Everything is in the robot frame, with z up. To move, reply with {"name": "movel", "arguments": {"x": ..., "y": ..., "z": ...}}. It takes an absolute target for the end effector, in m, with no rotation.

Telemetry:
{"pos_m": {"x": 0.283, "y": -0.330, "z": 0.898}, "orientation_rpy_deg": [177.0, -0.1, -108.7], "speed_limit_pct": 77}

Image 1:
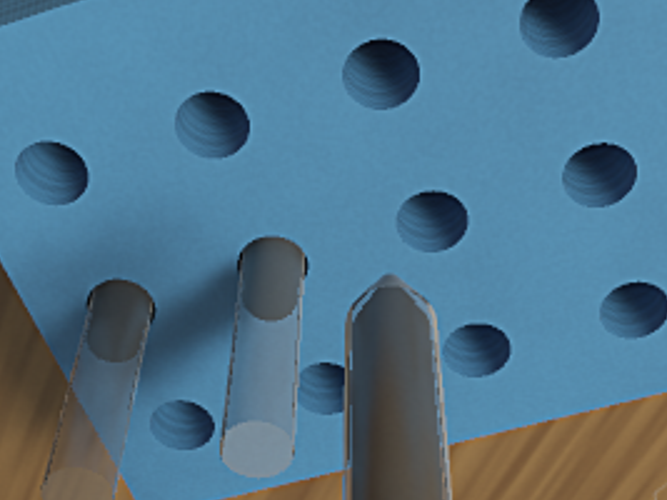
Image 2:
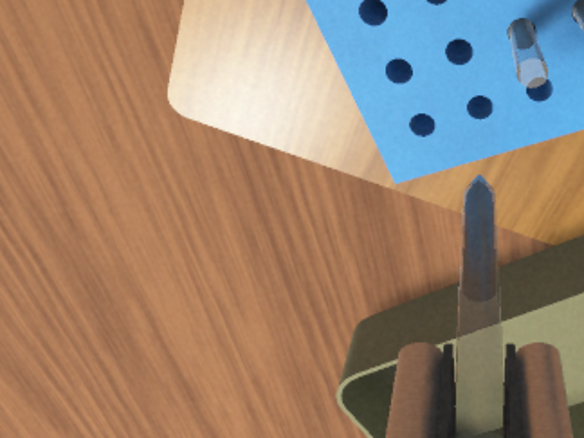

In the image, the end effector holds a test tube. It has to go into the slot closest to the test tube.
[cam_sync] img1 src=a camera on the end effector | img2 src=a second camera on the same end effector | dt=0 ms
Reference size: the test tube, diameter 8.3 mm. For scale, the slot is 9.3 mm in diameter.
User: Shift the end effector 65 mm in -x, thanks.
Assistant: {"name": "movel", "arguments": {"x": 0.218, "y": -0.330, "z": 0.898}}
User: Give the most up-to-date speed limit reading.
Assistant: 77%
